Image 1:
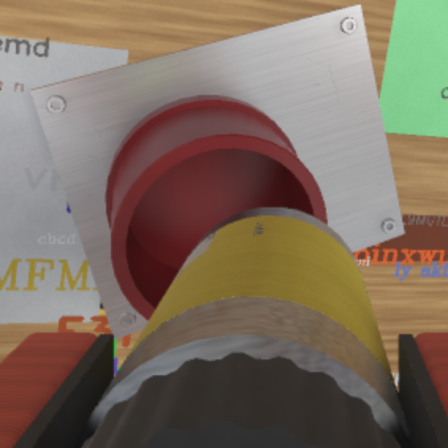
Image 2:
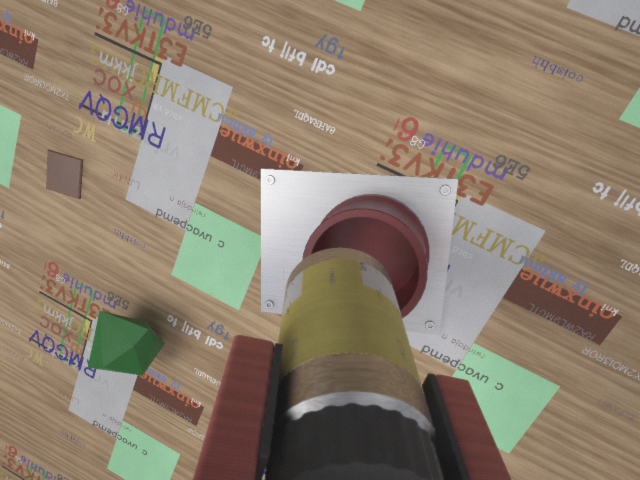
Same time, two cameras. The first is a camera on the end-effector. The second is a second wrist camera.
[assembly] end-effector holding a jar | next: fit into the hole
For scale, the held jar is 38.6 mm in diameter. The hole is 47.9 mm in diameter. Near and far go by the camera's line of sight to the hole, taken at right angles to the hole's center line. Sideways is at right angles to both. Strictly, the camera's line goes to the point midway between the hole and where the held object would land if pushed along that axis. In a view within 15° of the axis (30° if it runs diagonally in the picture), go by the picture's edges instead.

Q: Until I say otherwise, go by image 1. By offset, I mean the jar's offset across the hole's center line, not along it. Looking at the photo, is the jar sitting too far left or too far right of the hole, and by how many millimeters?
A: Too far right, 5.1 mm
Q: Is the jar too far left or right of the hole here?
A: right
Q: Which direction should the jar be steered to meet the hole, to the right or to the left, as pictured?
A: It should be steered to the left.
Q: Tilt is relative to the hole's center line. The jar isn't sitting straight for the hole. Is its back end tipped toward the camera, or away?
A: Toward
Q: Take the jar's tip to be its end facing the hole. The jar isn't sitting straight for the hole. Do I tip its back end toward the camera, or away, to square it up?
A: Away
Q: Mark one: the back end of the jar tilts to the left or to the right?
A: left
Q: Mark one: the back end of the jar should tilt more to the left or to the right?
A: right
